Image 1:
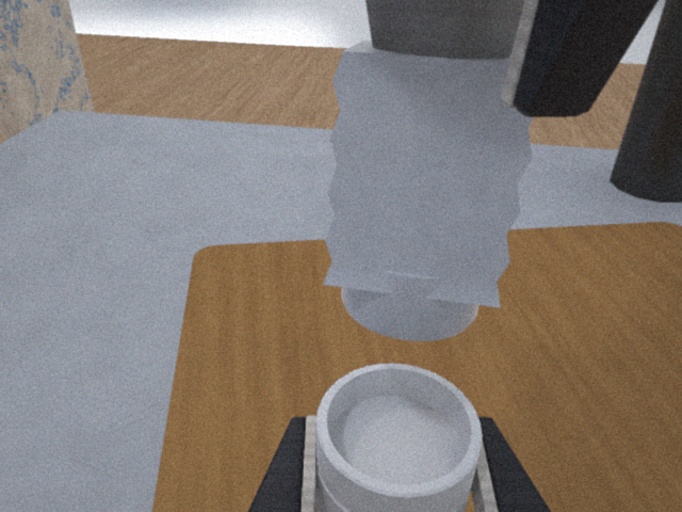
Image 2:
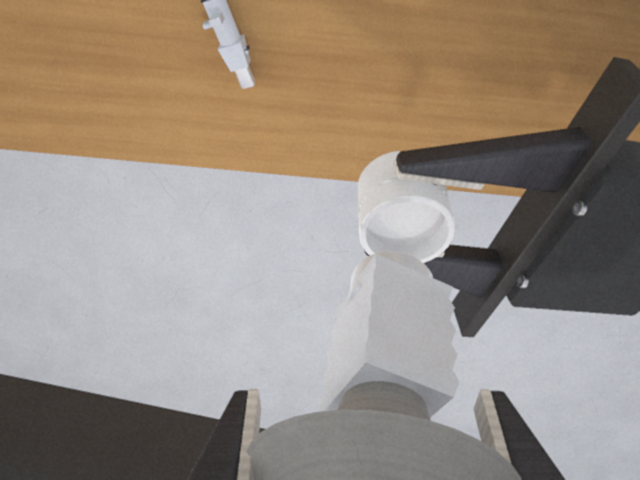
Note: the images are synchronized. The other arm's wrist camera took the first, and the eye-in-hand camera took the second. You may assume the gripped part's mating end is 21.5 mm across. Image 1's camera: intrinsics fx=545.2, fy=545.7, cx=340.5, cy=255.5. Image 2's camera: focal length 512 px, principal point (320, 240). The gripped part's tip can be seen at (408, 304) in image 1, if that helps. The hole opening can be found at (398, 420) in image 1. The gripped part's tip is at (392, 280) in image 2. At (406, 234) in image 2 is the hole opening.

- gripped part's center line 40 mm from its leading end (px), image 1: (442, 34)
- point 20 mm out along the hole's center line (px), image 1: (409, 331)
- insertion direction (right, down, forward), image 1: [-0.02, 0.84, 0.55]
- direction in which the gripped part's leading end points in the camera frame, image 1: [-0.06, 0.90, 0.43]
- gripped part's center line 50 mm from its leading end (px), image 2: (380, 462)
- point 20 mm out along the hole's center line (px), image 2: (413, 284)
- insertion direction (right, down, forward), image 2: [0.03, -0.69, 0.73]
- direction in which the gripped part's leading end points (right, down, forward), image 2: [0.15, -0.63, 0.76]
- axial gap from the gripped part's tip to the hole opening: 20.2 mm
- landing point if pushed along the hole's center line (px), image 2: (387, 229)
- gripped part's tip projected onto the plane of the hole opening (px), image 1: (398, 393)

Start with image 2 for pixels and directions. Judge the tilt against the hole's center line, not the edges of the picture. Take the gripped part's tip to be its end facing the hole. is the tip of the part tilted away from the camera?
yes

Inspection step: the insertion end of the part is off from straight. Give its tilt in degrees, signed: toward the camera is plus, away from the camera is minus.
-5°

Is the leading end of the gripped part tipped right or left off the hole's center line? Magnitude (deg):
right, 6°

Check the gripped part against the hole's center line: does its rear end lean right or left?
left

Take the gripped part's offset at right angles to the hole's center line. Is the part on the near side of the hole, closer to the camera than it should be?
Yes

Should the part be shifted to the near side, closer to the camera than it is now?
No

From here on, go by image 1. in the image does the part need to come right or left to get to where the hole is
right

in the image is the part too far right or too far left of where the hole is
too far left
